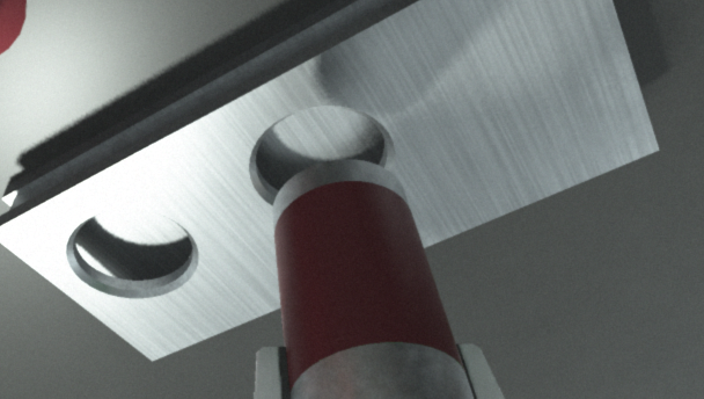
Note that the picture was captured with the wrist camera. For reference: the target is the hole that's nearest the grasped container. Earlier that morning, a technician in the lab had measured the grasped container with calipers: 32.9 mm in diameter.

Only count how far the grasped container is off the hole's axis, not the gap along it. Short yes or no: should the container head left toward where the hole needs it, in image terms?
Yes

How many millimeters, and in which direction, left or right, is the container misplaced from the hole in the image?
2 mm, right

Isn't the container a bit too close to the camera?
Yes
